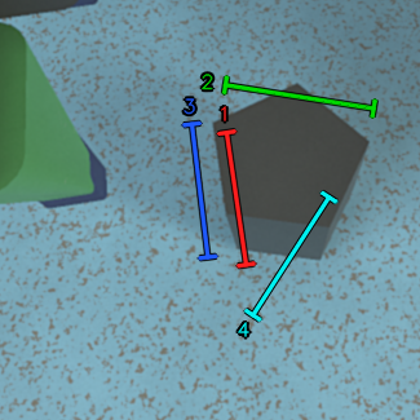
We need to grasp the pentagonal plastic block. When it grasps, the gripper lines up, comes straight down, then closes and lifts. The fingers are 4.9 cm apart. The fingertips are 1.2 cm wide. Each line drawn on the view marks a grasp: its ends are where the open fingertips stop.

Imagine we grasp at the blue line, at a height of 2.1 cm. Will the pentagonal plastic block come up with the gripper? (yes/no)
no
